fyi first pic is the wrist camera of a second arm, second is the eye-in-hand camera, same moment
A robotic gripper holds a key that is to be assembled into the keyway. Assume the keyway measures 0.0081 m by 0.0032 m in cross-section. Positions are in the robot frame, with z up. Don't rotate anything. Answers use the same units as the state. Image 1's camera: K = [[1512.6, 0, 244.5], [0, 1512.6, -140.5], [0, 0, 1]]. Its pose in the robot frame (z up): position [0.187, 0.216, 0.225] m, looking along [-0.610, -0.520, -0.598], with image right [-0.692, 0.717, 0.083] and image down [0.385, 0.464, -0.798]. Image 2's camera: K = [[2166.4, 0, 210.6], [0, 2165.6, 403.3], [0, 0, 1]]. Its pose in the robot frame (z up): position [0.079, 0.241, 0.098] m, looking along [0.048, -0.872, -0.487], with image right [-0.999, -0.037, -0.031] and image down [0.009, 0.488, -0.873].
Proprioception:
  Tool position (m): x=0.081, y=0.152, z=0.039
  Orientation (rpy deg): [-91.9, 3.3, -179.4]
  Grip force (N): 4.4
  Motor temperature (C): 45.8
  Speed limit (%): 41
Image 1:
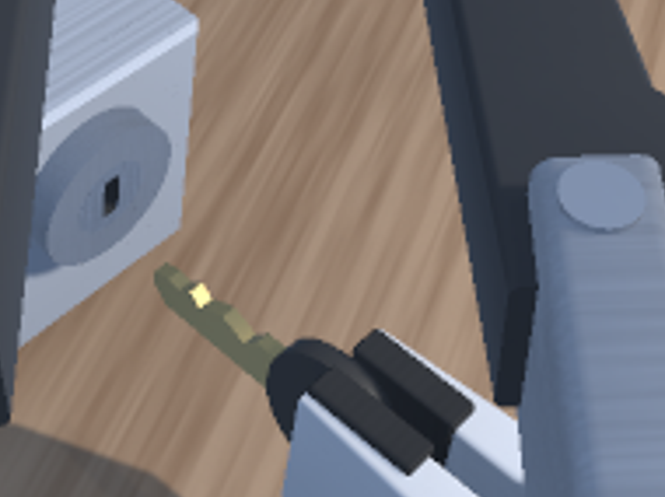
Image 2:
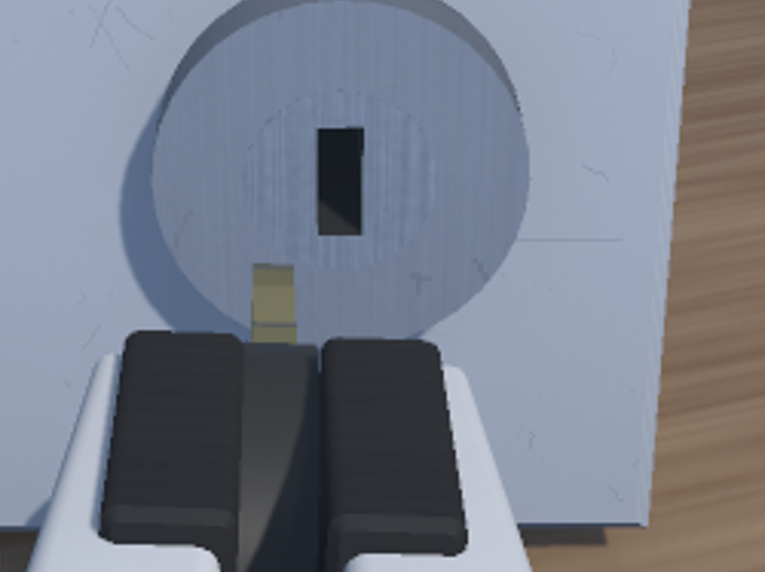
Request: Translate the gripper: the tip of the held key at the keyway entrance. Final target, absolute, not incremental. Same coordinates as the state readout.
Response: x=0.077, y=0.136, z=0.039
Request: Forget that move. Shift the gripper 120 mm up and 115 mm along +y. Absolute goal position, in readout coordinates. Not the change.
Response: x=0.081, y=0.267, z=0.159
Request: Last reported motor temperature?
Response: 45.8 C
